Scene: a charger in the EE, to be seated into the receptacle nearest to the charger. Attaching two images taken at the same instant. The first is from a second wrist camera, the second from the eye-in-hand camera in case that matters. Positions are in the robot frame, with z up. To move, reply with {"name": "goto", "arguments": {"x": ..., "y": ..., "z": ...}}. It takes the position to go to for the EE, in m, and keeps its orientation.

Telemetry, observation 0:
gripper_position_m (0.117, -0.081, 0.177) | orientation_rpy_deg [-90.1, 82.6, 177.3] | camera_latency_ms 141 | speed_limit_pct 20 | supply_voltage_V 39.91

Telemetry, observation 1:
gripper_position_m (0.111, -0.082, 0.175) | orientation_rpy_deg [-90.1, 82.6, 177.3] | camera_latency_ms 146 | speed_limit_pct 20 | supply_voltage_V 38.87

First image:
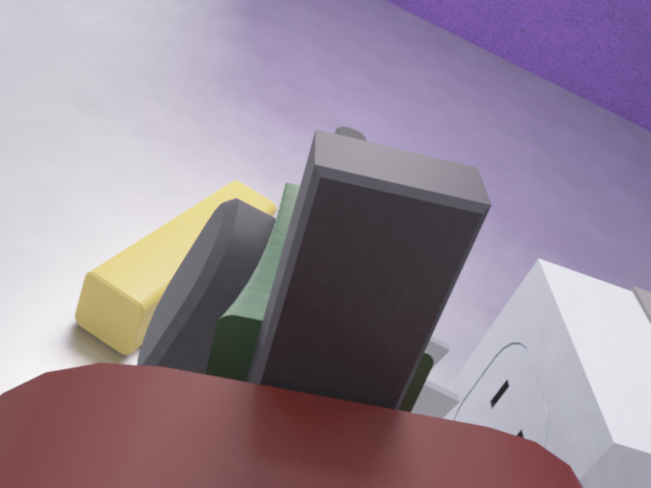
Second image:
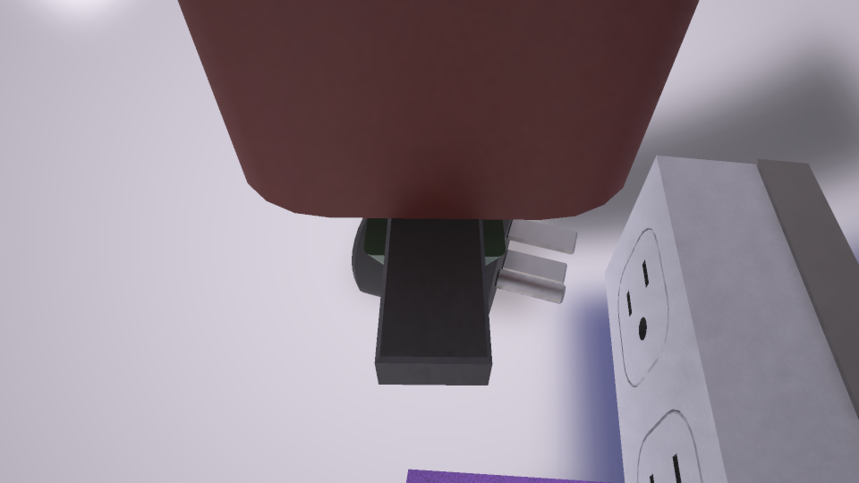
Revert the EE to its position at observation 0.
{"name": "goto", "arguments": {"x": 0.117, "y": -0.081, "z": 0.177}}
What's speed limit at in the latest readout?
20%
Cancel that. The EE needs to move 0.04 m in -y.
{"name": "goto", "arguments": {"x": 0.111, "y": -0.122, "z": 0.175}}
